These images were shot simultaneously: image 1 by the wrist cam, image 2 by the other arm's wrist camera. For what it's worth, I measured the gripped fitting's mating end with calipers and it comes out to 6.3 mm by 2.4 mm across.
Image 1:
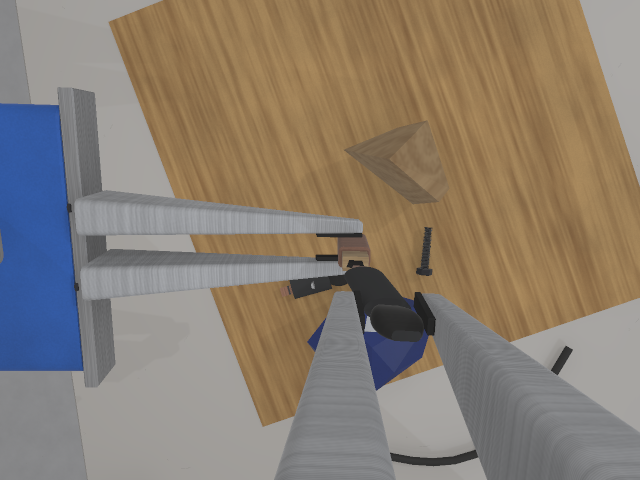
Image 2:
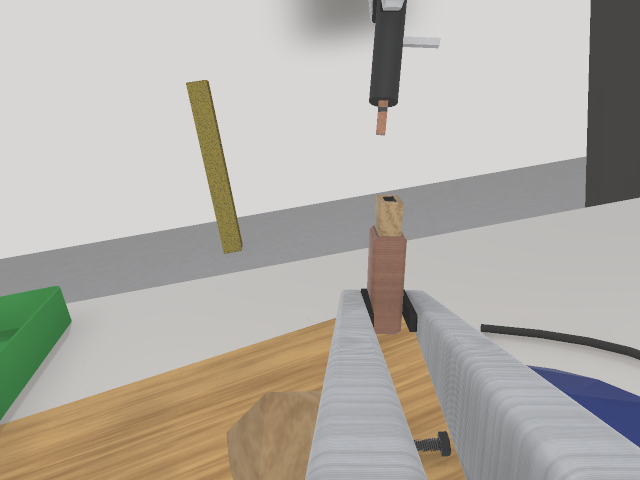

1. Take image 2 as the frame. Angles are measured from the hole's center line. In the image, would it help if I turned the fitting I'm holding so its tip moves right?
Yes
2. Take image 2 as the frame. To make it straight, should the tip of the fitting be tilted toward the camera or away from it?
The tip should be tilted 11° away from the camera.
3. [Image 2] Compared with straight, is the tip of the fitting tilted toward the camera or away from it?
The tip is tilted 11° toward the camera.
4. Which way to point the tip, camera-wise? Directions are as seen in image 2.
Away from the camera.
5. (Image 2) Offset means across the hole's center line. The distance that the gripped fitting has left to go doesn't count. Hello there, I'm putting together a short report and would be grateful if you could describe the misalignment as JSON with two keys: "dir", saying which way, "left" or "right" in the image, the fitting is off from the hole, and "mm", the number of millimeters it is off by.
{"dir": "left", "mm": 3.1}
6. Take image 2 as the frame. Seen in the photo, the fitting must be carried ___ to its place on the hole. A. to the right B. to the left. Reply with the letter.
A
